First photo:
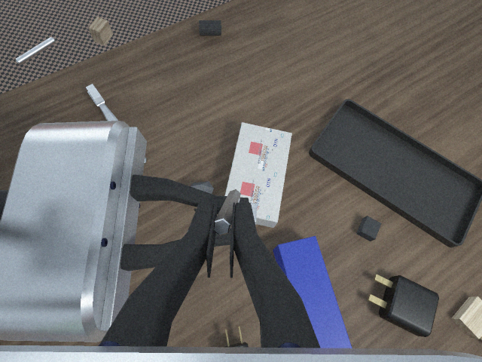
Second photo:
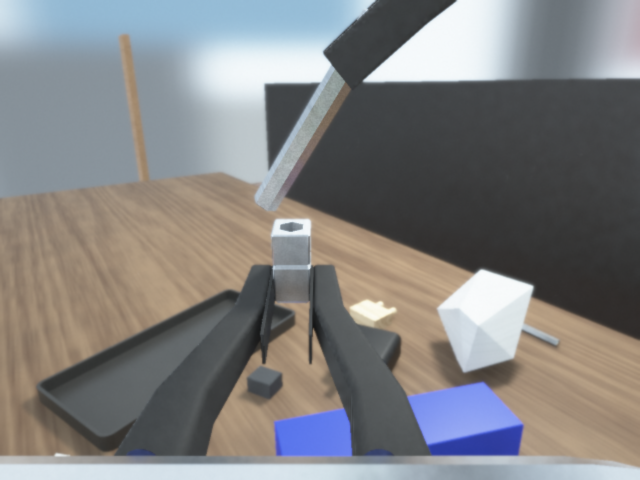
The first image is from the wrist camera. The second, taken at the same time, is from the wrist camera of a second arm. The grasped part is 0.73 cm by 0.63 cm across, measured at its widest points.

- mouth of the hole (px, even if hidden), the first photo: (245, 212)
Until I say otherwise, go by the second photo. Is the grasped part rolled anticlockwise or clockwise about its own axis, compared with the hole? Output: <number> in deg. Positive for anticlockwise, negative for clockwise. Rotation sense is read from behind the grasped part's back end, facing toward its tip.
18
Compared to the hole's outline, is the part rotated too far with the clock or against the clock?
against
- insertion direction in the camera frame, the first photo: [0.01, 0.35, 0.93]
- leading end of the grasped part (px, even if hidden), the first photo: (234, 195)
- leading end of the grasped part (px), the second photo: (264, 204)
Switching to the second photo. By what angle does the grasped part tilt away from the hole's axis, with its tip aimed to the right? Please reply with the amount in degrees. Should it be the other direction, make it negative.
-31
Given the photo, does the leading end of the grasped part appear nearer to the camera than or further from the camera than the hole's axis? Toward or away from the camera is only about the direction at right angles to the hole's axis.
nearer
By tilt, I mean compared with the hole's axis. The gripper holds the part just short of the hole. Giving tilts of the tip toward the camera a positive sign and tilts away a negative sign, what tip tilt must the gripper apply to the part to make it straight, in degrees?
+8°
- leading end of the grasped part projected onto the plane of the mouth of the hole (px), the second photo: (266, 234)
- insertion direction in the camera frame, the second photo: [0.00, 0.91, 0.42]
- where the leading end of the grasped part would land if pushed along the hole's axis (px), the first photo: (235, 200)
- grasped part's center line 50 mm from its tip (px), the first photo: (223, 223)
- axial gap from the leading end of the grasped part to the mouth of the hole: 9 mm
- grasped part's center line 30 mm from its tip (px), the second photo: (319, 112)
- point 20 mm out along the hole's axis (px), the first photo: (245, 201)
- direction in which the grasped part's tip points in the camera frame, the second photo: [-0.52, 0.75, 0.41]
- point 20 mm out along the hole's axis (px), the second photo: (289, 161)
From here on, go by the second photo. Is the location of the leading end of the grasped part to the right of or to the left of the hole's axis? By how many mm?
left, 8 mm
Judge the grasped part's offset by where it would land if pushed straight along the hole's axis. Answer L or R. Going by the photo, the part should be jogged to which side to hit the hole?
R
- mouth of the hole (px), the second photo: (291, 226)
